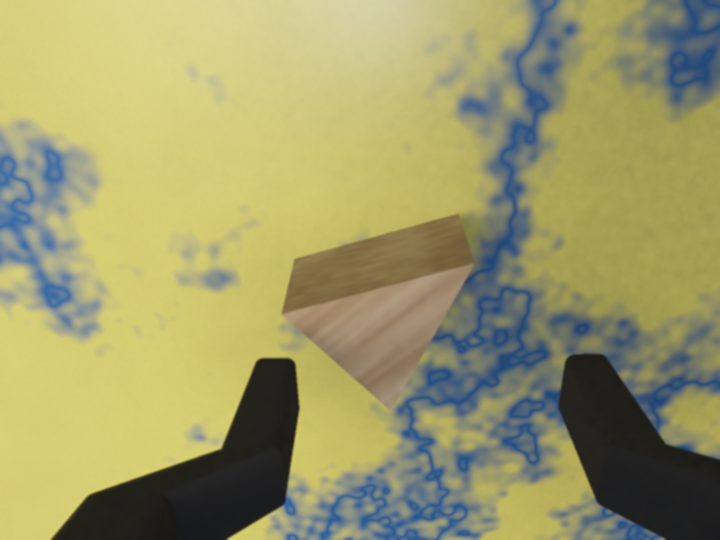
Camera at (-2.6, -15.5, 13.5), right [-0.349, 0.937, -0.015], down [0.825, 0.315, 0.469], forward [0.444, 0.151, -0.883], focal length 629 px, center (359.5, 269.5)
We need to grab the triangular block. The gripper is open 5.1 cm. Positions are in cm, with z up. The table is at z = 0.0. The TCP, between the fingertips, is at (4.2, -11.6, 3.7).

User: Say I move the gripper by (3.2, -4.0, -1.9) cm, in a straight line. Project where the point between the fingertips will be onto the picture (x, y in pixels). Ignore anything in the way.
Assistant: (212, 385)

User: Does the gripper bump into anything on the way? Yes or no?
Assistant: Yes

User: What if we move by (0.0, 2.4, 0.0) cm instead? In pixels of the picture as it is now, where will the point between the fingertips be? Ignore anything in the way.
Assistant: (541, 420)

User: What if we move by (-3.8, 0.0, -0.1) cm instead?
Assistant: (517, 217)

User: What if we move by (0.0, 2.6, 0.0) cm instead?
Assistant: (547, 422)

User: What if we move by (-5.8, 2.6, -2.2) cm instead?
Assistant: (667, 128)
